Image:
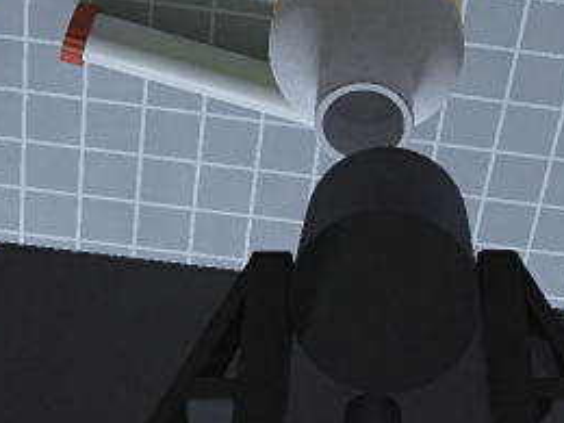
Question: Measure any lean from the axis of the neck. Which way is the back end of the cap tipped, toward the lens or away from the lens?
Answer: Toward the lens

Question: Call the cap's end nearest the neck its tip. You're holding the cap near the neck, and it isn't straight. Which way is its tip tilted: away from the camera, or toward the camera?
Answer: away

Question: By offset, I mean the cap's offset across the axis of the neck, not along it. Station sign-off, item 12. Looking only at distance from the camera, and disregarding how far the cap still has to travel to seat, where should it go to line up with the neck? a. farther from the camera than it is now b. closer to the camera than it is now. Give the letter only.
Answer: a

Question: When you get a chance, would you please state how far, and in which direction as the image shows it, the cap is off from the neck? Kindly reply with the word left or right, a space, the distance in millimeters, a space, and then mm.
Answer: right 3.9 mm

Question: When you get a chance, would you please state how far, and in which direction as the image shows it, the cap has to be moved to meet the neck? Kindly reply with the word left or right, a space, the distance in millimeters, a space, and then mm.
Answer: left 3.9 mm

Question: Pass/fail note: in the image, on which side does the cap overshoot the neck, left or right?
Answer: Right
